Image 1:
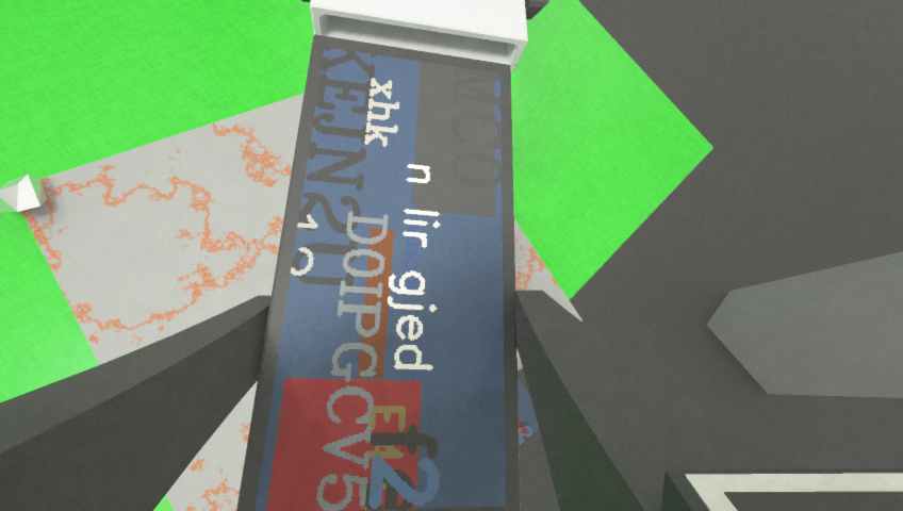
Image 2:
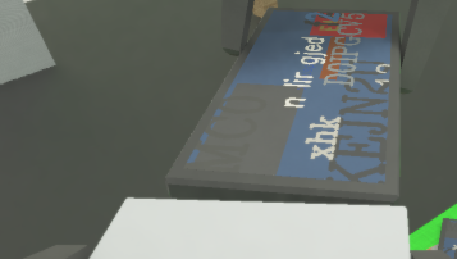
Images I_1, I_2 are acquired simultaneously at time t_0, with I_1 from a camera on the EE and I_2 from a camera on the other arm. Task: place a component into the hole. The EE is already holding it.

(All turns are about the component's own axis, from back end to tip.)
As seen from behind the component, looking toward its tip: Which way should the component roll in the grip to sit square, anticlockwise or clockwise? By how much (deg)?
anticlockwise, 12°

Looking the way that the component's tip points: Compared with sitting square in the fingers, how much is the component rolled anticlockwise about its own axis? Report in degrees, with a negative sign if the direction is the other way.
-12
